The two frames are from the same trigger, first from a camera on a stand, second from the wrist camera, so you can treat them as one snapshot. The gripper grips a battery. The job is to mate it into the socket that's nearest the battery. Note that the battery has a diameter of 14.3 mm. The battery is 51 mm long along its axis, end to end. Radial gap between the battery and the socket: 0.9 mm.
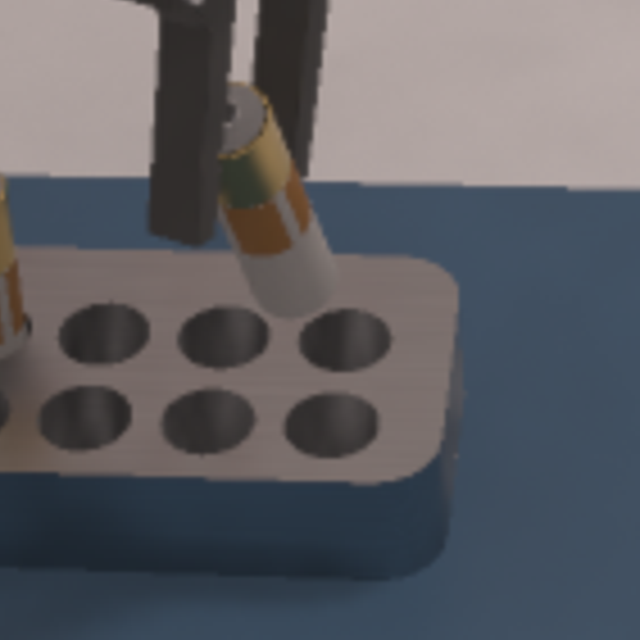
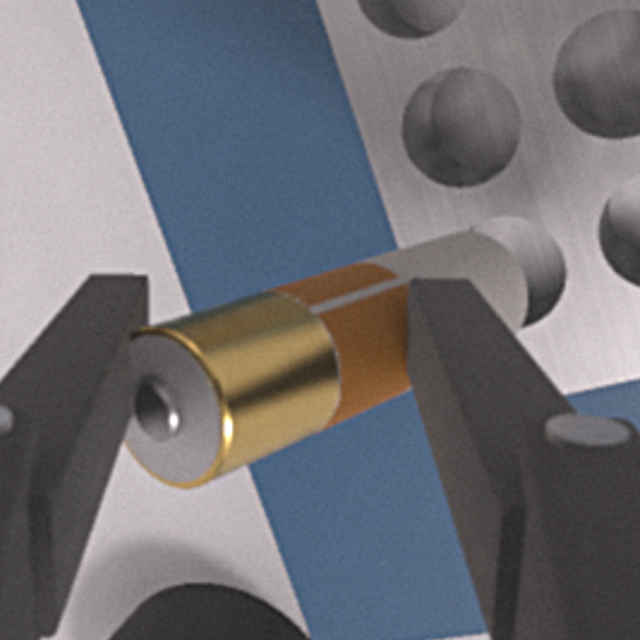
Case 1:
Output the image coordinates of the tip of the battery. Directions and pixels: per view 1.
(295, 282)

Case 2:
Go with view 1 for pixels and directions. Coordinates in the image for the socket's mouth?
(331, 425)

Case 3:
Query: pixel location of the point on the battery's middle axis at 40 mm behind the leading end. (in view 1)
(239, 152)

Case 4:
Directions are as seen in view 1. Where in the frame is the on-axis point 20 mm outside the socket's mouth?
(324, 335)

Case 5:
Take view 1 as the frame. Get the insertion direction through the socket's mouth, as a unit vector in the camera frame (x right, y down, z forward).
[0.06, 0.83, 0.55]

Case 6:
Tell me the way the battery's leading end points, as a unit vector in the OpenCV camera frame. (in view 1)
[0.21, 0.60, 0.77]

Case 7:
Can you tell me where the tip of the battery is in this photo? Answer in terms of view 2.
(472, 292)

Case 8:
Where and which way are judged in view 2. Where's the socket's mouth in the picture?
(506, 274)

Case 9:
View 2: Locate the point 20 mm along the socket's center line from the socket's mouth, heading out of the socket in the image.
(479, 311)

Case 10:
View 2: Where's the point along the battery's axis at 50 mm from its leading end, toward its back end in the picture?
(163, 410)

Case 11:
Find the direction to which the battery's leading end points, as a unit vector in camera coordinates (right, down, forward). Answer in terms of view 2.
[0.67, -0.25, 0.70]

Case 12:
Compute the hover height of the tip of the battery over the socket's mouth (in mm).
29 mm

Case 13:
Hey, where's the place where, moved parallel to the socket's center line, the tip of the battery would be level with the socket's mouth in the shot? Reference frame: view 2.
(512, 239)

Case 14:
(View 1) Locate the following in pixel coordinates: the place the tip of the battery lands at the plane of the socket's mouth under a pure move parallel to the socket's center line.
(307, 415)

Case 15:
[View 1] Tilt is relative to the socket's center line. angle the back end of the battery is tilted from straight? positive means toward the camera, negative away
+17°

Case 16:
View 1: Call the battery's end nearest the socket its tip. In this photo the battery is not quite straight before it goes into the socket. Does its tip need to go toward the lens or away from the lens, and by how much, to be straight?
Toward the lens, 17°

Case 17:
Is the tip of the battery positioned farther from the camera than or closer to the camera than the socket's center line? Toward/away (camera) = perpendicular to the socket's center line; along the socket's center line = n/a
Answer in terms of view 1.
farther

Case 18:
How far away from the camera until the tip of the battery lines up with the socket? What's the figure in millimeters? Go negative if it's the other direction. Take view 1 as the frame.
-3

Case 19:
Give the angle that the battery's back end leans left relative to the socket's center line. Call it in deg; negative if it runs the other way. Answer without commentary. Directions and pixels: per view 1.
10
